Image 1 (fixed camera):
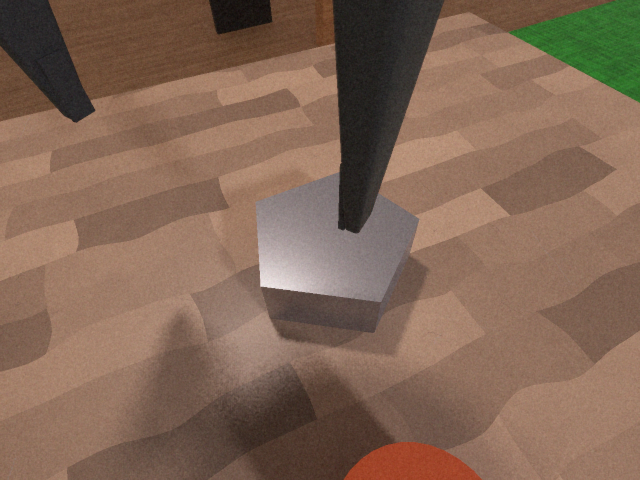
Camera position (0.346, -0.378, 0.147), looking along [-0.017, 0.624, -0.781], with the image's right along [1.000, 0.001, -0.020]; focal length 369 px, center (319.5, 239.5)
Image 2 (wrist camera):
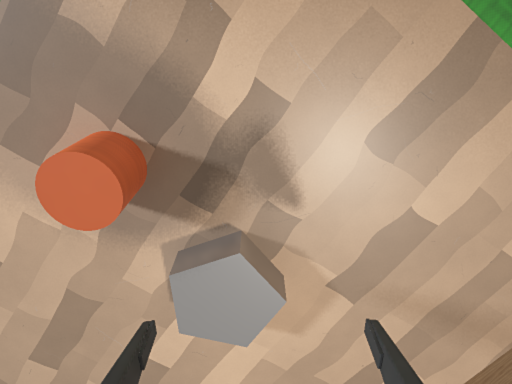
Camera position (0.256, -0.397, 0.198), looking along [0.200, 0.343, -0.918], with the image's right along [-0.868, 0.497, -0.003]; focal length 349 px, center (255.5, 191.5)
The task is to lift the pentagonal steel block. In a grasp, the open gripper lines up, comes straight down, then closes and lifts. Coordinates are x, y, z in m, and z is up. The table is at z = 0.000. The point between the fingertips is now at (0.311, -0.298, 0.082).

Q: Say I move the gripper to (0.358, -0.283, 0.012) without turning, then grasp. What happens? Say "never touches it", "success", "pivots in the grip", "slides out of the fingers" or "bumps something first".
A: bumps something first
